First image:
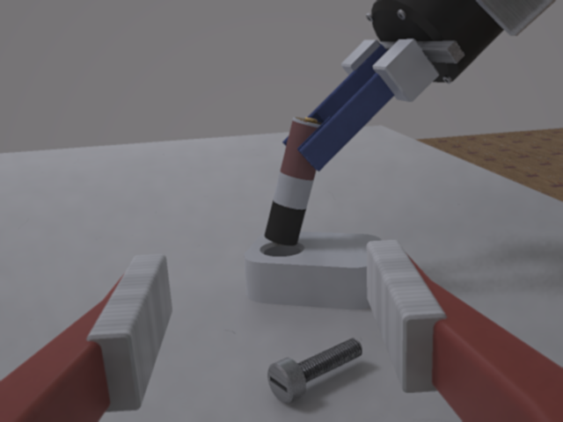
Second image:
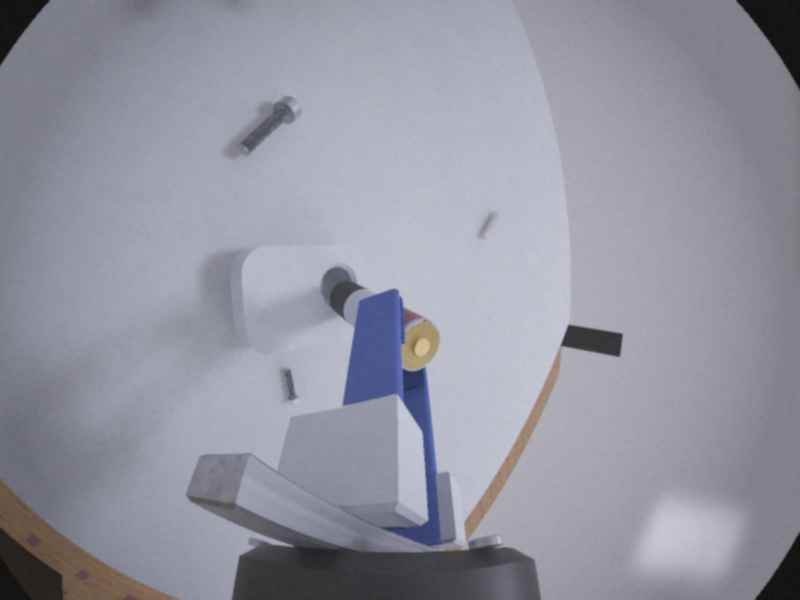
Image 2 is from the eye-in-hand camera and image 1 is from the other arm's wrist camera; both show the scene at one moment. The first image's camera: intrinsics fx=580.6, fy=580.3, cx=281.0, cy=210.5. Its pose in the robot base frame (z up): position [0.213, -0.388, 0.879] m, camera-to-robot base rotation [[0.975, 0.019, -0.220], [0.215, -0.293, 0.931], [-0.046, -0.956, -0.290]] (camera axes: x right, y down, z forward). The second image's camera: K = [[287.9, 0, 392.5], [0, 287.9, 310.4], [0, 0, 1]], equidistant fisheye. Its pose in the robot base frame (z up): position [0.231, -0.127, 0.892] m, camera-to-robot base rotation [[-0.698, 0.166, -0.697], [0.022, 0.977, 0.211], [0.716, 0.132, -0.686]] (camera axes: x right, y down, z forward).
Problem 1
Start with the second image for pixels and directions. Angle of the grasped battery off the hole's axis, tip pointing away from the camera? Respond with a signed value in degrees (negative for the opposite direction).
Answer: 13
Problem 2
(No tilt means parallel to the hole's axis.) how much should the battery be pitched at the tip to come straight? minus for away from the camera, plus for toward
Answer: +13°
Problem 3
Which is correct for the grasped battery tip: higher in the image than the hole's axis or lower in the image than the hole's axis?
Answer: Lower
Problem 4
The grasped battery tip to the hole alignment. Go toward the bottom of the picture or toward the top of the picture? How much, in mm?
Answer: Up, 5.7 mm
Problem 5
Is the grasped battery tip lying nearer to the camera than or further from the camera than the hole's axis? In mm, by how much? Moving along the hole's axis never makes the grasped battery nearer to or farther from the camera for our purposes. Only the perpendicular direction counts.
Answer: Further, 3.6 mm
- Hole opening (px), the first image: (282, 248)
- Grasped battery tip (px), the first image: (280, 239)
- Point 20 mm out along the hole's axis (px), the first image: (280, 212)
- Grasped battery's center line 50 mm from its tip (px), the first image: (303, 149)
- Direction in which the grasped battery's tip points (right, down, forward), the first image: [-0.24, 0.94, 0.23]
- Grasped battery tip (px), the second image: (345, 297)
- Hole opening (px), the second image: (339, 285)
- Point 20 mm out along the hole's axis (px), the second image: (364, 288)
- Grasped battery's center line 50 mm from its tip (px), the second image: (396, 331)
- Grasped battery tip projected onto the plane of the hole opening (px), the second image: (343, 297)
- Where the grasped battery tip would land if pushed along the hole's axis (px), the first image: (280, 244)
